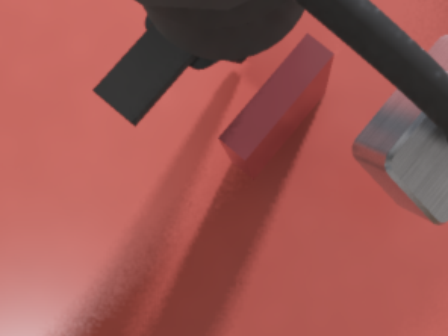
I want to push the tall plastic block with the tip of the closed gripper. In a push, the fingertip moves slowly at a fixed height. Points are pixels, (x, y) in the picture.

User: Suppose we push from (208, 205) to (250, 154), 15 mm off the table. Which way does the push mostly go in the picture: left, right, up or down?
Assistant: up

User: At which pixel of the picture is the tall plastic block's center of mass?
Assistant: (278, 113)

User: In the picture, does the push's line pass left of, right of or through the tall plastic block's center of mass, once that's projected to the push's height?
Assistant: Through it

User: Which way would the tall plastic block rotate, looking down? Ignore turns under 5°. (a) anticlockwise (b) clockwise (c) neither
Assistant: c
